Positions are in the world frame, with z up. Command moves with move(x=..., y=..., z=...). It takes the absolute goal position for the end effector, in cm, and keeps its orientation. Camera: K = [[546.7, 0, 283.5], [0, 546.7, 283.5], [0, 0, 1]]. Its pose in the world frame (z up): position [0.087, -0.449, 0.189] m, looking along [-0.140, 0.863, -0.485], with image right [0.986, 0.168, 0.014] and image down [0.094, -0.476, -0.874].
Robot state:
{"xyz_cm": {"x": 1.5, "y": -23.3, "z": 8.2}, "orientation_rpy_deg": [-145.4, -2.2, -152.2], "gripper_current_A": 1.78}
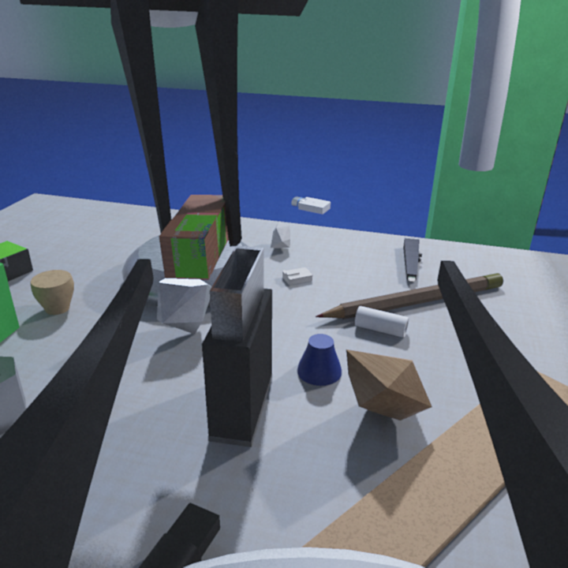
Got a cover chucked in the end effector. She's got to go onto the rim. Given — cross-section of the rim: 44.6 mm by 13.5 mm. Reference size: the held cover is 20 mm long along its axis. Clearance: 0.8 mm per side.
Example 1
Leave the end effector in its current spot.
move(x=1.5, y=-23.3, z=8.2)
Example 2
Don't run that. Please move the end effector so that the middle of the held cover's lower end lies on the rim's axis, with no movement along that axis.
move(x=3.5, y=-24.2, z=8.2)
